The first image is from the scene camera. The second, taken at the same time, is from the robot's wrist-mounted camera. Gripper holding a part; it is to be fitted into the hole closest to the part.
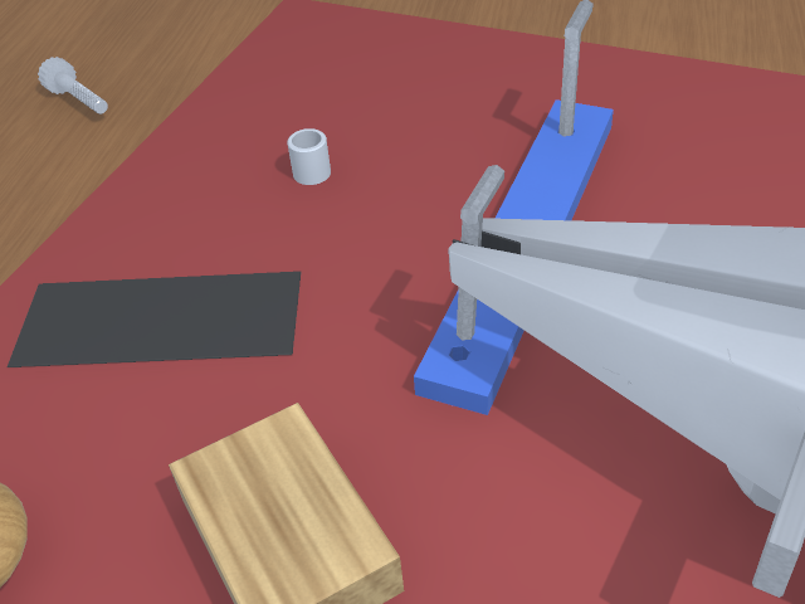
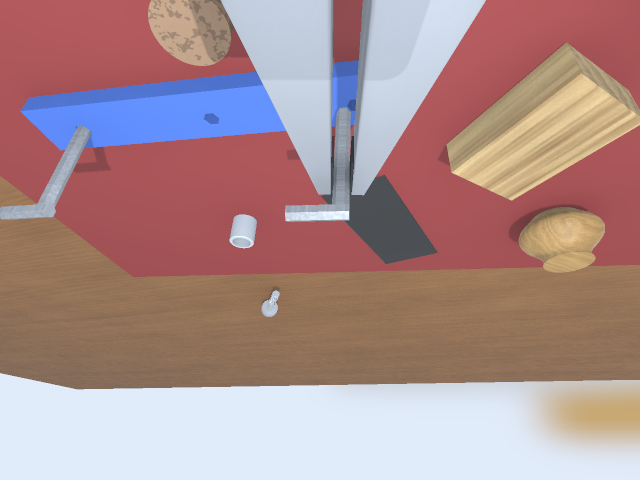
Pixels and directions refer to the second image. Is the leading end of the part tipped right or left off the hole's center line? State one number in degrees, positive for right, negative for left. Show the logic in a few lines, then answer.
Leading end at (343, 112)
50 mm back along its center line: (340, 217)
If it were straight, that would be at (341, 223)
The difference has a component of 1.4 px left
At about 3.27 px/mm, that's 1.4 / 3.27 = 0.4 mm
Its rear end leans asin(0.4 / 50) = 0° that way
Answer: 0
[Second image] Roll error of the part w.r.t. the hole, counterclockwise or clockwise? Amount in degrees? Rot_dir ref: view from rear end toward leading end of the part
2° clockwise
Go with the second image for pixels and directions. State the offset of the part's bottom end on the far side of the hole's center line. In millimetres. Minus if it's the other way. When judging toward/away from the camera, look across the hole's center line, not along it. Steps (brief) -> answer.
The second image: leading end at (343, 112), hole at (355, 105)
The first image: leading end at (465, 334), hole at (459, 352)
Let g be the gap along the axis, d the offset away from the second image's camera, and s the offset to the right in the second image
s ≈ -4.4 mm
In the second image it looks 2.2 mm out along the axis: 0.64 g + 0.77 d + 0.02 s = 2.2
In the first image it looks 2.0 mm across the axis (right is positive): -0.9 d - 0.45 s = 2.0
Solving: g = 3.6 mm, d = 0.0 mm
Answer: 0.0
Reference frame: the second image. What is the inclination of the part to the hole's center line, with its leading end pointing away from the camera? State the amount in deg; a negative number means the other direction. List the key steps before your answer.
Leading end at (343, 112)
50 mm back along its center line: (340, 217)
If it were straight, that would be at (341, 223)
The difference has a component of 5.3 px closer to the camera
At about 1.81 px/mm, that's 5.3 / 1.81 = 2.9 mm
Its rear end leans asin(2.9 / 50) = 3° that way, so its leading end points farther from the camera
Answer: 3
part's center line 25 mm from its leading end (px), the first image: (469, 273)
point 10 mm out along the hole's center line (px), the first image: (458, 329)
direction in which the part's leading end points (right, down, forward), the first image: [0.01, 0.69, 0.72]
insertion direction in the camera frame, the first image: [0.06, 0.70, 0.71]
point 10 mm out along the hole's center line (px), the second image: (355, 124)
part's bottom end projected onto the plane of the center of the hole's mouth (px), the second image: (343, 106)
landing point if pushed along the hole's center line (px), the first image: (465, 342)
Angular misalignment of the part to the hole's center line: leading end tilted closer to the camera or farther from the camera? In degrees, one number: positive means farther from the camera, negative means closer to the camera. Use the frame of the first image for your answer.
1
